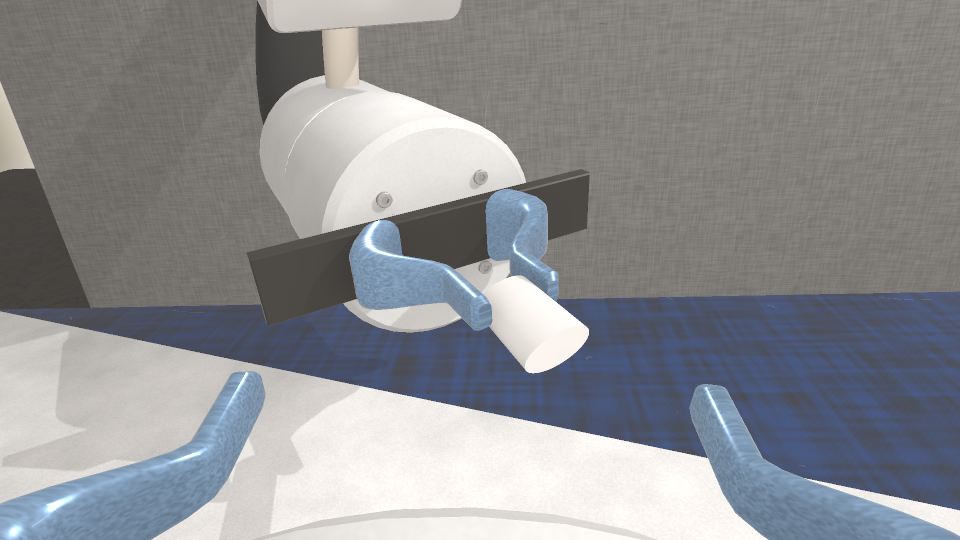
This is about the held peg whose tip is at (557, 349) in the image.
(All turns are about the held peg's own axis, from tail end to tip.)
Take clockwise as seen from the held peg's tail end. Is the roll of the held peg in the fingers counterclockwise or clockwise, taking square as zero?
Clockwise

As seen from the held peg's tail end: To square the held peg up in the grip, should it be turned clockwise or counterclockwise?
Counterclockwise

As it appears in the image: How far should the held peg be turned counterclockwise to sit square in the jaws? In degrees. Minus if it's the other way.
-19
